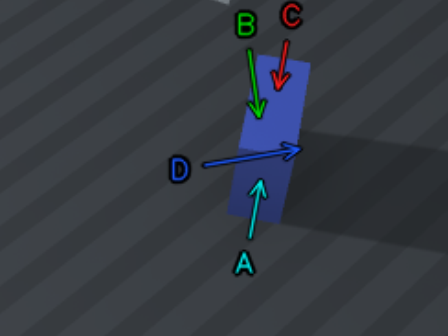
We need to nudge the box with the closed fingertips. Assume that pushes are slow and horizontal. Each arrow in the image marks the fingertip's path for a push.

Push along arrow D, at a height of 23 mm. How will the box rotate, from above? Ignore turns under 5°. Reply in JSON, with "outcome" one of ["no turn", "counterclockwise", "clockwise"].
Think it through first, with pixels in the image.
The push goes from (204, 165) to (298, 149).
In the image, it goes mostly right.
The center of mass is at (268, 138).
The push's line passes below the center of mass.
Pushing right, below the center of mass, turns it counterclockwise.
Answer: {"outcome": "counterclockwise"}
